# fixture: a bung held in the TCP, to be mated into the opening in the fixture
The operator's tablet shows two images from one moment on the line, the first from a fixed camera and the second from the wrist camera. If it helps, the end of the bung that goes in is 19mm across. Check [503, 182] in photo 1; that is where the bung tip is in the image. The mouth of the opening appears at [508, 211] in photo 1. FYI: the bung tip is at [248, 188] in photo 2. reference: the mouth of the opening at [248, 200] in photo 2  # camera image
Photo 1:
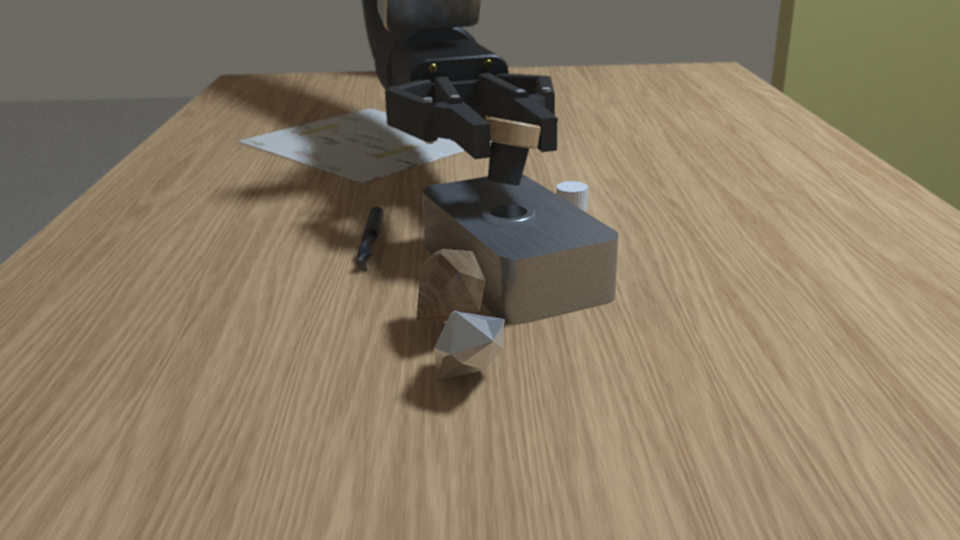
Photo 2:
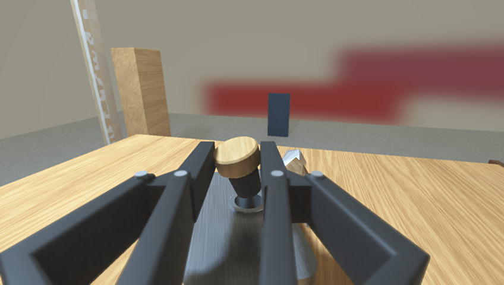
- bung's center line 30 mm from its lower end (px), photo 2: [234, 149]
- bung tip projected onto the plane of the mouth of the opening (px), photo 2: [249, 206]
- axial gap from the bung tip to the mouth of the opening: 13.0 mm
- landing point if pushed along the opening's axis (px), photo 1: [503, 206]

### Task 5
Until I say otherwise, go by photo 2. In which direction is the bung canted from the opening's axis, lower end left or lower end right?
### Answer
right

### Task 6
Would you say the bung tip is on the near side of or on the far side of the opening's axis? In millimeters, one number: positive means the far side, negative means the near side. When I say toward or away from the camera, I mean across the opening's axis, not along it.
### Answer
-7.1

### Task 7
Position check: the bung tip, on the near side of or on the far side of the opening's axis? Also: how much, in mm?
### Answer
near side, 7.1 mm
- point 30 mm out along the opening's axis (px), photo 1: [508, 153]
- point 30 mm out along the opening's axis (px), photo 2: [248, 159]

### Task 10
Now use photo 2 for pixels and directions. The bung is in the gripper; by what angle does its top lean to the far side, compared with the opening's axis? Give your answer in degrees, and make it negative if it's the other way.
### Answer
-11

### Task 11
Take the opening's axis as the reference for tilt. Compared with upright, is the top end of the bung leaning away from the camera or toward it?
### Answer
toward
